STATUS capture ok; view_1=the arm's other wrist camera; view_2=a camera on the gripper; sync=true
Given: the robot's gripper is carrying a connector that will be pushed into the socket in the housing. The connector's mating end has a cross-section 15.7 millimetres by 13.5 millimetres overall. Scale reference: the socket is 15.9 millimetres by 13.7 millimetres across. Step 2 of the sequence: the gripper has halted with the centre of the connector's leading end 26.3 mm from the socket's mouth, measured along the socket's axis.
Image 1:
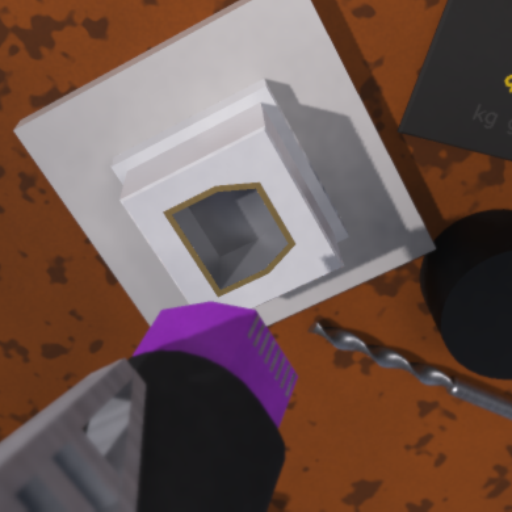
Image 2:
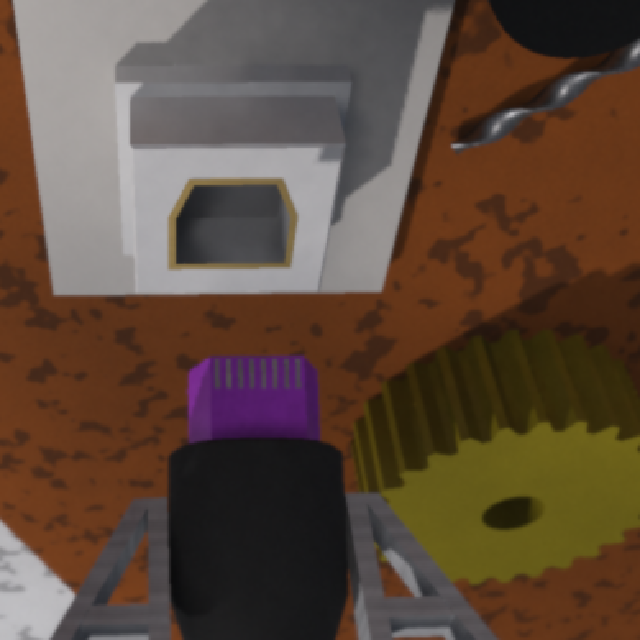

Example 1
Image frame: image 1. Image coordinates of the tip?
[233, 347]
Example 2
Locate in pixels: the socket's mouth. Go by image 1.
[234, 234]
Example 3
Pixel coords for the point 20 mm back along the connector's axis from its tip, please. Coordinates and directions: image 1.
[166, 487]
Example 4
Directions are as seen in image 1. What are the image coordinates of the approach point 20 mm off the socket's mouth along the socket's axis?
[238, 308]
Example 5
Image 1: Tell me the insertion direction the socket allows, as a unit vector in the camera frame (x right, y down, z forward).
[0.00, -0.37, 0.93]
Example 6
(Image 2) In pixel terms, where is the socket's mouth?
[232, 225]
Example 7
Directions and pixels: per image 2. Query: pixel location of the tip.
[252, 372]
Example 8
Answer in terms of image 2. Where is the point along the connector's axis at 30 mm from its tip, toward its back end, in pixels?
[258, 617]
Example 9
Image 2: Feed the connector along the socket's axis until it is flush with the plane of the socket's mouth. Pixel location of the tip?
[238, 233]
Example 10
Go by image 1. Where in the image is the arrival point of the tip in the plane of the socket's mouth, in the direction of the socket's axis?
[229, 242]
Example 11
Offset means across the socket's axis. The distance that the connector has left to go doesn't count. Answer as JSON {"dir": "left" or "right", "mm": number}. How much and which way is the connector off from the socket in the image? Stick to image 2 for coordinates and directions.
{"dir": "right", "mm": 0.7}
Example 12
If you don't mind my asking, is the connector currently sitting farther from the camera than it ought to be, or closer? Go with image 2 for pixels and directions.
farther
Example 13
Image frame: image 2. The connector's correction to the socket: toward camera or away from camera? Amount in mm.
Toward camera, 1.5 mm.
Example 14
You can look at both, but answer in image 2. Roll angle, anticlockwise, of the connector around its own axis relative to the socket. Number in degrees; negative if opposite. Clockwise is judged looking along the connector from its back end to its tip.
1
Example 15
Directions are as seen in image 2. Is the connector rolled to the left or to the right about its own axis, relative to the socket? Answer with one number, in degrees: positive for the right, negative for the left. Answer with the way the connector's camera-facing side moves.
-1
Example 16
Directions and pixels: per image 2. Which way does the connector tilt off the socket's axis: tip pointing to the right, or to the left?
Right
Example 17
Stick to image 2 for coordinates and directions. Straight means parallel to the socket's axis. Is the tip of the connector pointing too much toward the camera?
Yes
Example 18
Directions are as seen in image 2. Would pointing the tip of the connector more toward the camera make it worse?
Yes
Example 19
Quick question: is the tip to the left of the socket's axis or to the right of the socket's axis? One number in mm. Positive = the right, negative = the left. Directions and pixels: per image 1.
-0.8
